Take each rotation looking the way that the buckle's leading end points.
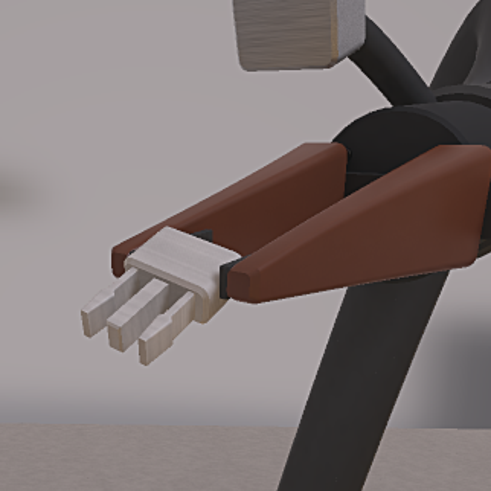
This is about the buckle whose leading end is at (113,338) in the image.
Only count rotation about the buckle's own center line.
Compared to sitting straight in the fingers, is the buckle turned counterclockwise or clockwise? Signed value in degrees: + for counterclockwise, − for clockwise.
14
